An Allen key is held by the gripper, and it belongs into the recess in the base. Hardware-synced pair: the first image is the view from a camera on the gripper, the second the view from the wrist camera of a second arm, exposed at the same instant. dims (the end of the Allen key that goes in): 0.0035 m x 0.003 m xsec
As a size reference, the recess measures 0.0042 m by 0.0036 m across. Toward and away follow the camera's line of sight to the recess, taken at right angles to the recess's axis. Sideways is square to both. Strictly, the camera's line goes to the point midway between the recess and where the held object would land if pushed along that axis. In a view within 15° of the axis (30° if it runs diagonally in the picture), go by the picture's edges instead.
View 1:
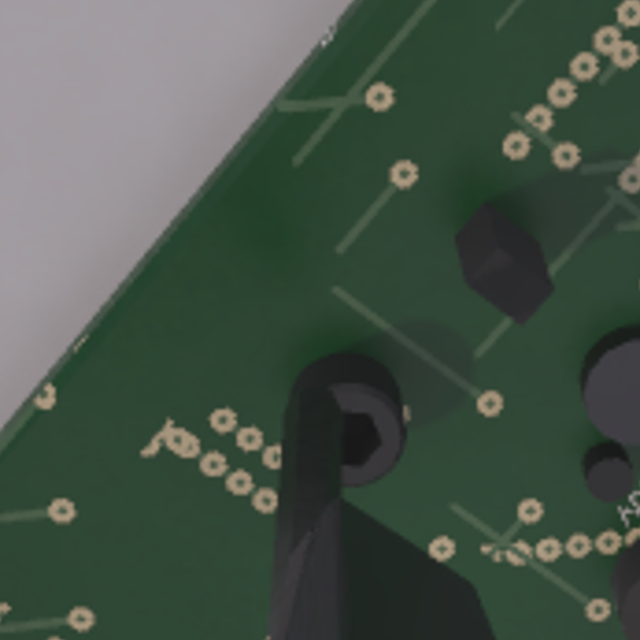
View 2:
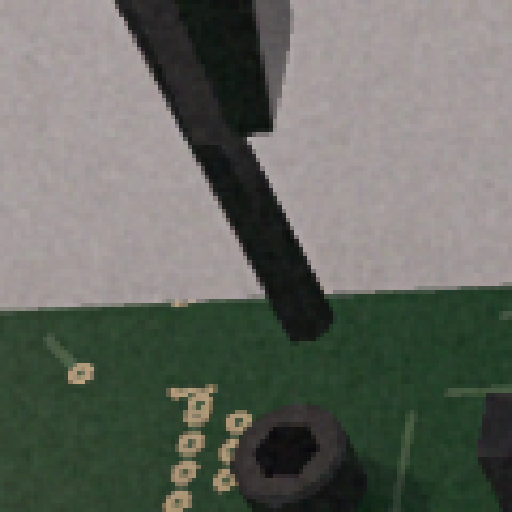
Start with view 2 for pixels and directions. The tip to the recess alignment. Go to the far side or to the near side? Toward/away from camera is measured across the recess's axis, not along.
near side
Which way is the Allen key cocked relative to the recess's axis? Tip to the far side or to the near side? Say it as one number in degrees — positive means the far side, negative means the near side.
-3
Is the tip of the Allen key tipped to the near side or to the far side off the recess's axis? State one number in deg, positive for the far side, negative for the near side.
-3
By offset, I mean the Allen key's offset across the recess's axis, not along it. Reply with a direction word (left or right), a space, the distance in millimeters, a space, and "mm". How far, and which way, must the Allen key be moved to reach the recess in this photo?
left 4.7 mm
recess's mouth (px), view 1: (349, 438)
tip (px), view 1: (314, 409)
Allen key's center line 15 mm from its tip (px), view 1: (308, 524)
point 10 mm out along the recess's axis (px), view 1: (357, 513)
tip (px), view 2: (309, 323)
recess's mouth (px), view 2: (286, 450)
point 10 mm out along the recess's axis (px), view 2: (238, 364)
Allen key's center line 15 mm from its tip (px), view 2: (232, 172)
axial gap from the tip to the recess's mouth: 6.4 mm
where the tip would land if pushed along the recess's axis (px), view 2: (338, 378)
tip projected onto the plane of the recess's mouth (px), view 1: (310, 364)
